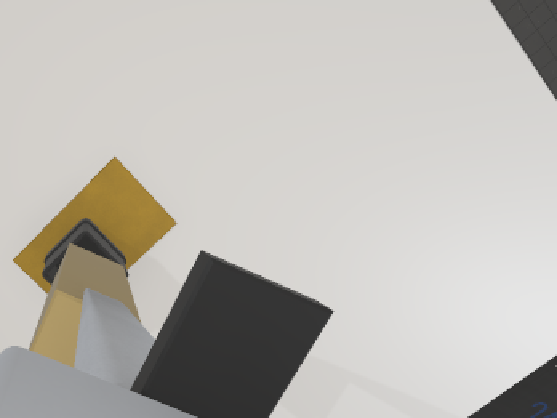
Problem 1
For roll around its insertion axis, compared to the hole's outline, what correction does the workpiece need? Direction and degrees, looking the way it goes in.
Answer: Clockwise 22°

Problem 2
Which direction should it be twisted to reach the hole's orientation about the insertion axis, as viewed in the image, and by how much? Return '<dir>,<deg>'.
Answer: clockwise,22
